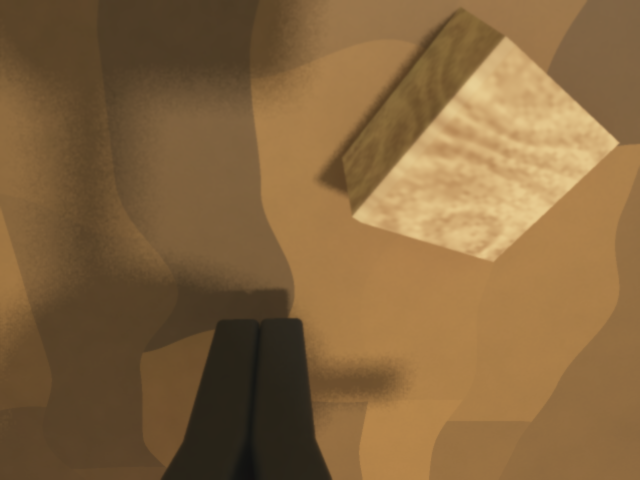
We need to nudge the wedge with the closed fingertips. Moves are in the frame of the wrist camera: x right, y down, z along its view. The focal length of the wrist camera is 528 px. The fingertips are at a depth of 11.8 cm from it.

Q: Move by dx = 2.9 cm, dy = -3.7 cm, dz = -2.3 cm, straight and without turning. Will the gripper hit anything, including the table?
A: Yes
